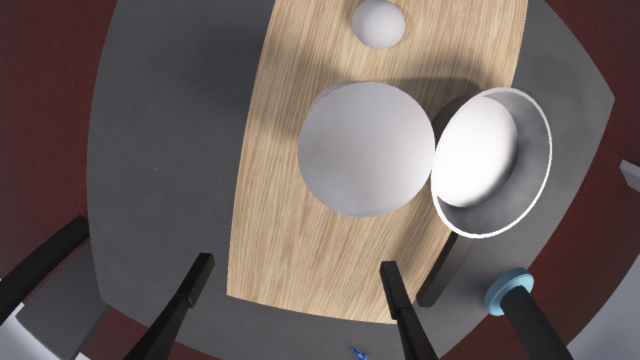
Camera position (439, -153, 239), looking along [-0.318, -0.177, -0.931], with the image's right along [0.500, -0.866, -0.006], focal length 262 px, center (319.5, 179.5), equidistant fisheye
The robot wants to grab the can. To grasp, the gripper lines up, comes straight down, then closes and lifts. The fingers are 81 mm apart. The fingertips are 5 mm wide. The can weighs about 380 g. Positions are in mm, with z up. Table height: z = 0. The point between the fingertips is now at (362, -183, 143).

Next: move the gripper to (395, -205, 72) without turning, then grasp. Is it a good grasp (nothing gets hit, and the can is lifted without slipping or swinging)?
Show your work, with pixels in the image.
Open fingertips: (296, 176) and (411, 180)
Their height above the table: 72 mm
Way in: clear.
The fingers overlap it by 38 mm from their tips.
They meet a corner or a slope.
That's too steep for friction to hold.
Answer: No

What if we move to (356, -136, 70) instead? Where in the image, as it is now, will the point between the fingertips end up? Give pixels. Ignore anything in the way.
(242, 175)

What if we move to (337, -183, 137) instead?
(275, 287)

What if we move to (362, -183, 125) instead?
(297, 244)

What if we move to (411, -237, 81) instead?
(408, 185)

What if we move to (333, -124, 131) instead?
(180, 237)

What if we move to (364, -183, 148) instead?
(295, 270)

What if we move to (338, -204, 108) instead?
(312, 268)
